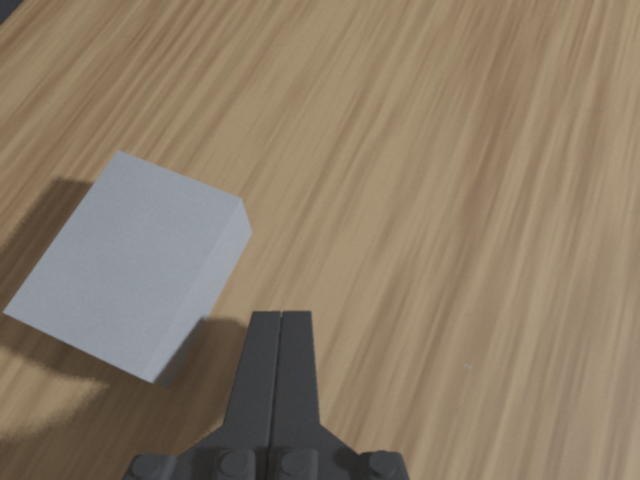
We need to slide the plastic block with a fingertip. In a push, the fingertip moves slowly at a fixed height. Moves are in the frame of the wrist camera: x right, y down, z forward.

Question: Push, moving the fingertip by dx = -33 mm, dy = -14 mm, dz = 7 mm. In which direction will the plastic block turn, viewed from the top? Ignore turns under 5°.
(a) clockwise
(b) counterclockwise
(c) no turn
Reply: c

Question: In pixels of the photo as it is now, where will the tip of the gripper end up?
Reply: (162, 275)

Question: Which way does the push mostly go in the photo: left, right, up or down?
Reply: left

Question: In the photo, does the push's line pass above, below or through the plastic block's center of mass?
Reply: Through it

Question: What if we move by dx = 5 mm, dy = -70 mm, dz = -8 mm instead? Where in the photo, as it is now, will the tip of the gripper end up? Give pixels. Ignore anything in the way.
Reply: (300, 52)

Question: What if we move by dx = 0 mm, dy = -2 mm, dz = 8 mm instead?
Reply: (285, 319)
